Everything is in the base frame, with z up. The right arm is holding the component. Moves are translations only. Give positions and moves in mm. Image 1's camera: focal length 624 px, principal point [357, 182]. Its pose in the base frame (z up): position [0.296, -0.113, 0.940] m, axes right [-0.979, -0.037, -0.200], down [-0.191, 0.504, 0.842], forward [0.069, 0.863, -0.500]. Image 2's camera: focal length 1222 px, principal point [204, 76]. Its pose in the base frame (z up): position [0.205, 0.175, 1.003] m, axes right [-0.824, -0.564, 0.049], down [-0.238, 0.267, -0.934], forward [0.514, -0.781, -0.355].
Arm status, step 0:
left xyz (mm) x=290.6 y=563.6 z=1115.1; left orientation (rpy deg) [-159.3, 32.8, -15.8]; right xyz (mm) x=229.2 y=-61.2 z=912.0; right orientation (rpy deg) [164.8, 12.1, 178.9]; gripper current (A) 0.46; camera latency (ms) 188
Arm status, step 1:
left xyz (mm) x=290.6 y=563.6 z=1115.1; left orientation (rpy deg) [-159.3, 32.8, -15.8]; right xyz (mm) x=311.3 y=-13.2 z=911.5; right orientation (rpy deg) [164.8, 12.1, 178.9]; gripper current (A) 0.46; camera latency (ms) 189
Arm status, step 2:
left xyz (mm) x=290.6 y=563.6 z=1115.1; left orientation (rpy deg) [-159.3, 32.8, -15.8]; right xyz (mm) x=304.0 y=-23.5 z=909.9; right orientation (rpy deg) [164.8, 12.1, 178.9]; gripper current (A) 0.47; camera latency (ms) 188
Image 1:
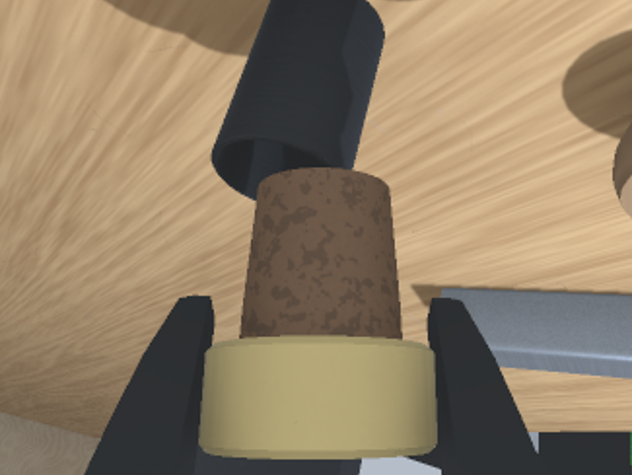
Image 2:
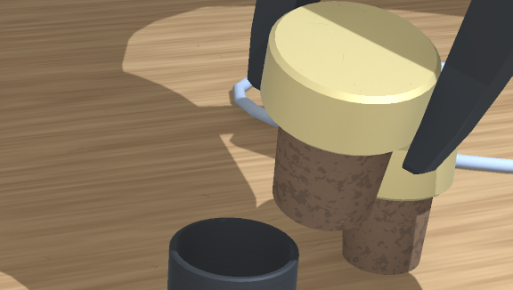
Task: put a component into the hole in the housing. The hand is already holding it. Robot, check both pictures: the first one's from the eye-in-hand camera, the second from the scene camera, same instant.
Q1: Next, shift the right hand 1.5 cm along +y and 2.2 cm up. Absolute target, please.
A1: x=304.0 y=-8.5 z=931.9
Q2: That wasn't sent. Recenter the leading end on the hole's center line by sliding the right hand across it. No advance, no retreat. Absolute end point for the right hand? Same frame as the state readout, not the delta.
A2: x=315.1 y=-8.3 z=909.9
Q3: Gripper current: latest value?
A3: 0.47 A
